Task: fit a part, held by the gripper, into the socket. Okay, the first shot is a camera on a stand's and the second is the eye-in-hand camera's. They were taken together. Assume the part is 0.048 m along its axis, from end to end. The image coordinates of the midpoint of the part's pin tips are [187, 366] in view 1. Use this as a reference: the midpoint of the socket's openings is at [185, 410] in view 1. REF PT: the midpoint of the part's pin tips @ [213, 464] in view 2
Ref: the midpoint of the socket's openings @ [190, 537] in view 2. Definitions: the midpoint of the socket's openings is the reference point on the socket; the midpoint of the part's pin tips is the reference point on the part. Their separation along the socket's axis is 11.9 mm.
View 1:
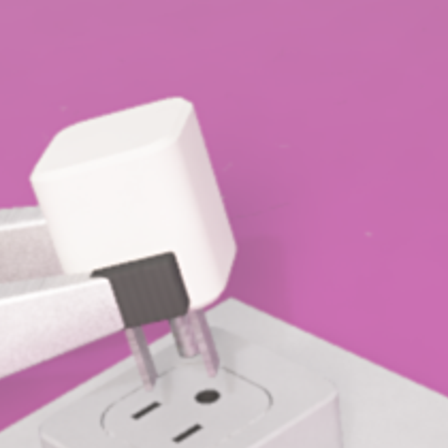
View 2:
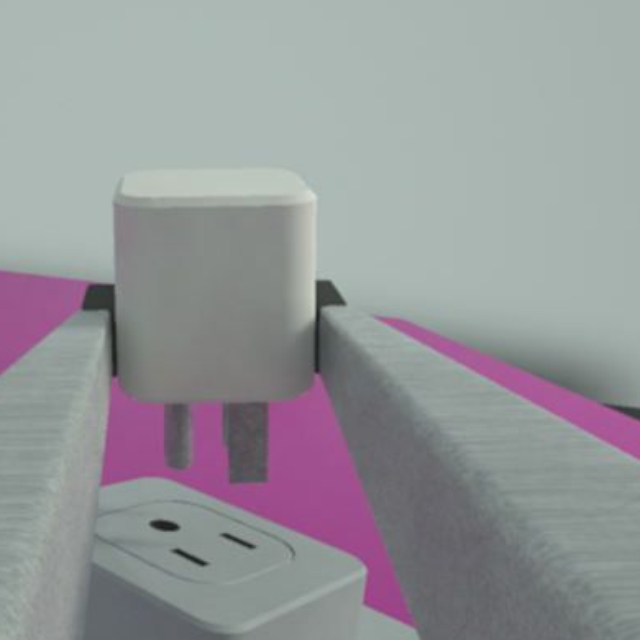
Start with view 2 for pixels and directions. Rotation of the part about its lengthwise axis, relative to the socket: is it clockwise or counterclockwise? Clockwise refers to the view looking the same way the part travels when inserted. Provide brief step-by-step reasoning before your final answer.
Across its tip, its midline runs from [165, 465] to [262, 463]
Matched to the socket, that would run from [177, 449] to [252, 479]
So it's rolled about 43° counterclockwise
So: Counterclockwise

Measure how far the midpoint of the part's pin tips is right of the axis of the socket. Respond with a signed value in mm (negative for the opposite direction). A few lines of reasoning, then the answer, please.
Tip at [213, 464], socket at [190, 537]
Gap along the axis ≈ 11.9 mm
Pushed straight in, it lands at [204, 534]
Its miss has a component of 13.4 px right
Scale that way ≈ 6.0 px/mm
Offset = 13.4 / 6.0 = 2.2 mm
So: 2.2

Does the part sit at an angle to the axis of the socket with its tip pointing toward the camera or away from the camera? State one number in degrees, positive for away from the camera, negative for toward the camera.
11

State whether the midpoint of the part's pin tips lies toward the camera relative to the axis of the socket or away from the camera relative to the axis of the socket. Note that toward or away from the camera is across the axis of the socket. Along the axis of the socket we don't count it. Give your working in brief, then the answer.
View 2: tip at [213, 464], socket at [190, 537]
View 1: tip at [187, 366], socket at [185, 410]
Let g be the gap along the axis, d the offset away from view 2's camera, and s the offset to the right in view 2
s ≈ 2.2 mm
In view 2 it looks 12.0 mm out along the axis: 0.94 g + 0.35 d = 12.0
In view 1 it looks 1.6 mm across the axis (right is positive): 0.96 d - 0.3 s = 1.6
Solving: g = 11.9 mm, d = 2.4 mm
So: Away

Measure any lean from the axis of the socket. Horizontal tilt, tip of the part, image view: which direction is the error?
Right

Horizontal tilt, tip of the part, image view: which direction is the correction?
Left
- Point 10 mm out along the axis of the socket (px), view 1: [179, 368]
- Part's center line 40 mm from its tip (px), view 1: [124, 176]
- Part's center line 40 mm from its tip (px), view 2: [211, 232]
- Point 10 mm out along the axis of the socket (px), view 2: [198, 478]
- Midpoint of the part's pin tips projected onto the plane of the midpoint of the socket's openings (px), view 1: [195, 416]

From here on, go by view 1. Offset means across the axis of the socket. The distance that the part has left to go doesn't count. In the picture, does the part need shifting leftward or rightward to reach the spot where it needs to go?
It needs shifting leftward.
